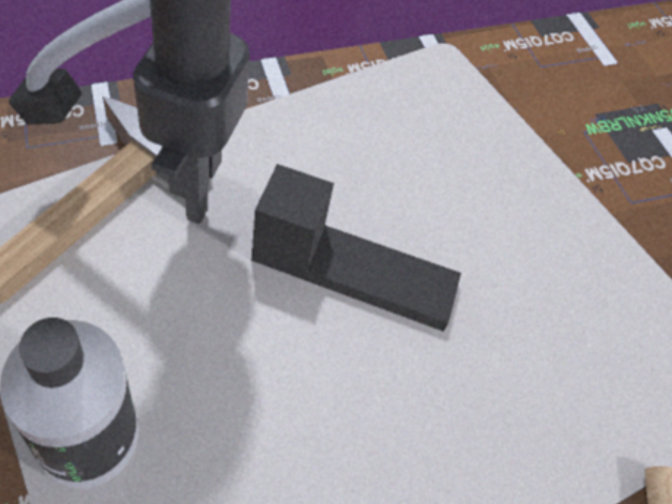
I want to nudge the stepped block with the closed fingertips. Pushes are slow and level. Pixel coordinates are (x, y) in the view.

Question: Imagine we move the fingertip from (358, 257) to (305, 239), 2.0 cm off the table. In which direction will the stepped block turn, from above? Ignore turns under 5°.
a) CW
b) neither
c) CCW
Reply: b
